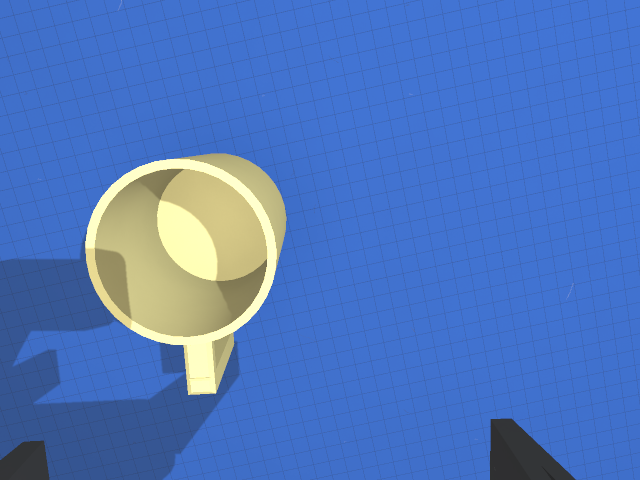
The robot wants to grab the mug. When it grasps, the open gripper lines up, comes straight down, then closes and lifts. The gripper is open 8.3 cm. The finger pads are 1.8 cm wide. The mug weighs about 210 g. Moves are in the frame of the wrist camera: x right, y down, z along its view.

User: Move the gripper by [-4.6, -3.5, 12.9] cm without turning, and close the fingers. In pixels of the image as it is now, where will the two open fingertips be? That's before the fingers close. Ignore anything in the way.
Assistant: [89, 266] and [286, 257]

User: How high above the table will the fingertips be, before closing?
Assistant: 7.5 cm

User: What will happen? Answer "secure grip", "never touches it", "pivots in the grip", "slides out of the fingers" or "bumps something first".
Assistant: secure grip
